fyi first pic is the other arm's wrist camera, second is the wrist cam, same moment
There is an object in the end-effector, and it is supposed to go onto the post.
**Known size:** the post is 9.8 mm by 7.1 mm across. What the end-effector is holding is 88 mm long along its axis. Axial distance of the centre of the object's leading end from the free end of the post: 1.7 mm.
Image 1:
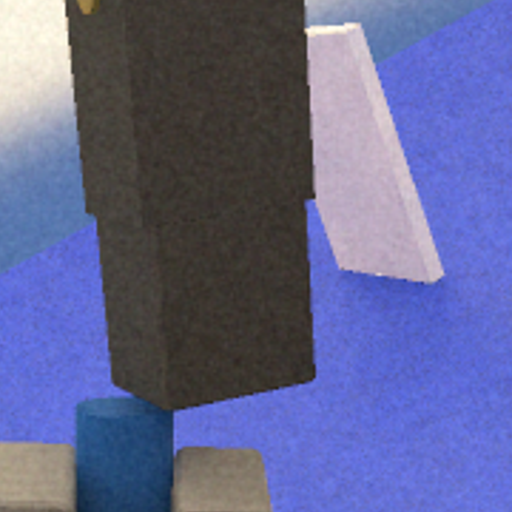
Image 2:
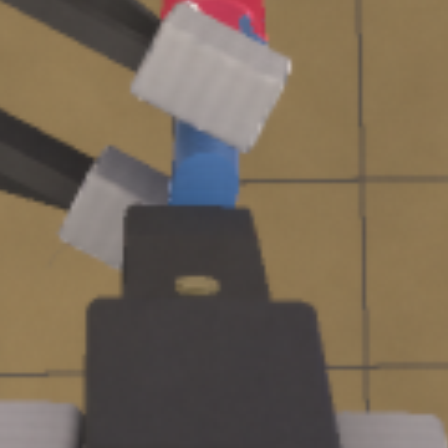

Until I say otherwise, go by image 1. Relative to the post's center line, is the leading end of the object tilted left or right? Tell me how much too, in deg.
5° right
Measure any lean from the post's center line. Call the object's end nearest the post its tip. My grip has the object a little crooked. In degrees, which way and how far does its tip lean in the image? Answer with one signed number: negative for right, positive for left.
-5°
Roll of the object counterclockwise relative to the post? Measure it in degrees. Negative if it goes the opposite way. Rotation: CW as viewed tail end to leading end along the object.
+11
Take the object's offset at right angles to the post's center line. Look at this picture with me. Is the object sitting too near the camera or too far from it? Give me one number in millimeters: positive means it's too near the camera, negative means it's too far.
-3 mm
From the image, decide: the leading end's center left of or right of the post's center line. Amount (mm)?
9 mm right
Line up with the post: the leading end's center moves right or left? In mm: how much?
9 mm left
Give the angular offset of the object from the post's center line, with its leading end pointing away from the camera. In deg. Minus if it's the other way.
0
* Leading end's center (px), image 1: [212, 383]
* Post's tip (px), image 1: [124, 406]
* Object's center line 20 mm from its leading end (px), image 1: [196, 180]
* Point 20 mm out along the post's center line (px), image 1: [123, 201]
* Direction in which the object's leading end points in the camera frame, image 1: [0.09, 0.94, 0.32]
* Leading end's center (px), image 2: [186, 279]
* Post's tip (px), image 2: [203, 196]
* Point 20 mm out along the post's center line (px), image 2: [201, 255]
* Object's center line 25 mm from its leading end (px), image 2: [191, 344]
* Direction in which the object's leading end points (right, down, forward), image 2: [-0.04, -0.35, 0.93]
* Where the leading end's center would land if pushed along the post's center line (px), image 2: [187, 274]
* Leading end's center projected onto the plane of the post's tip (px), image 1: [212, 399]
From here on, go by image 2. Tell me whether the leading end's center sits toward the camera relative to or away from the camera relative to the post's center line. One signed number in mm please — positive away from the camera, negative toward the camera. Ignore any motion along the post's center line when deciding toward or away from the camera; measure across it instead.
+9
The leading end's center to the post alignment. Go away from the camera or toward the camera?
Toward
